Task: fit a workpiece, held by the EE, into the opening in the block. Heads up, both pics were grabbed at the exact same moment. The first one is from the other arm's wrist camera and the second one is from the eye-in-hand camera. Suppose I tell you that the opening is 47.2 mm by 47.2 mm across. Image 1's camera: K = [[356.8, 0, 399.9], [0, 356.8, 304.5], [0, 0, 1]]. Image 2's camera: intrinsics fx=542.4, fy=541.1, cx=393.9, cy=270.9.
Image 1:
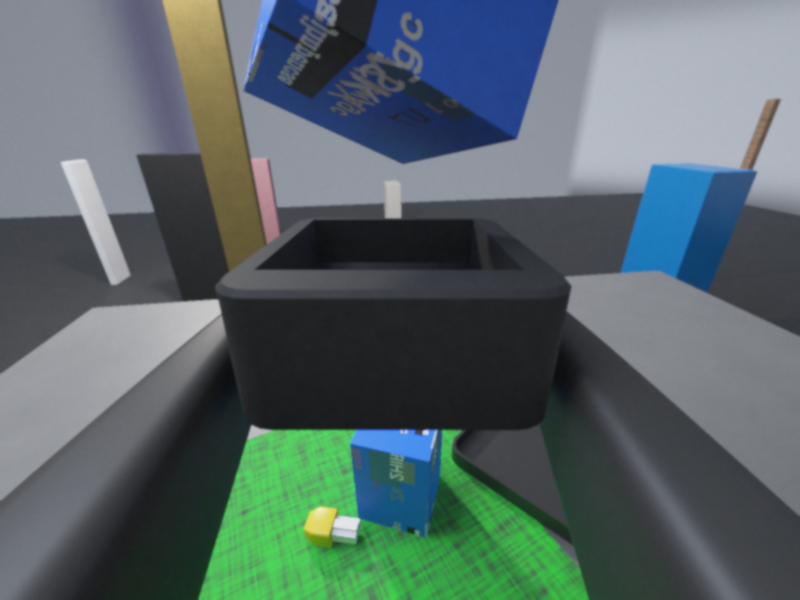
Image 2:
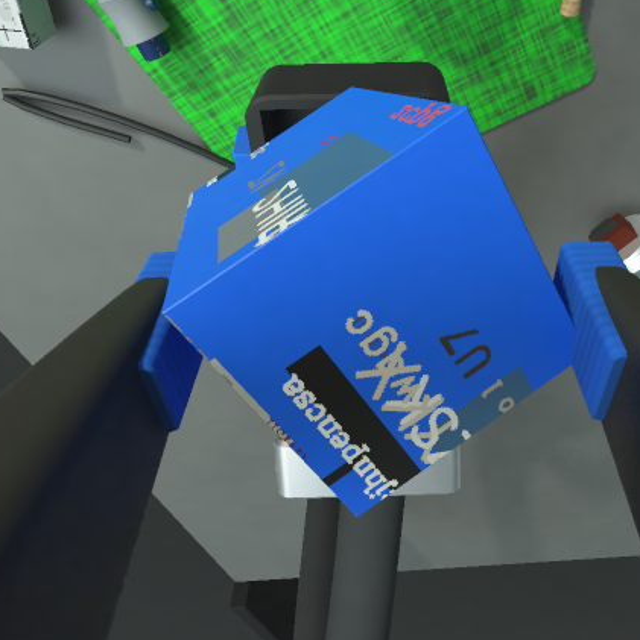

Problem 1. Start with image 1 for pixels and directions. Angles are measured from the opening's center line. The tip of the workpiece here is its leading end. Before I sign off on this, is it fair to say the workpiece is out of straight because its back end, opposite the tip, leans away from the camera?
Yes
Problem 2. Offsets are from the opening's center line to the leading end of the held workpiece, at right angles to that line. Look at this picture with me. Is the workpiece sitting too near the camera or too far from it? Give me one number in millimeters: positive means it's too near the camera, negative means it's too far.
-5.6 mm
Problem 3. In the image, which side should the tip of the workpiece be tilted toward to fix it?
Right
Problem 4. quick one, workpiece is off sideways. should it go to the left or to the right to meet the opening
to the right
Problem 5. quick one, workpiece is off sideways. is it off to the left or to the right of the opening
to the left
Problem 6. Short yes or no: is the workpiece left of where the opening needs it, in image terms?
Yes
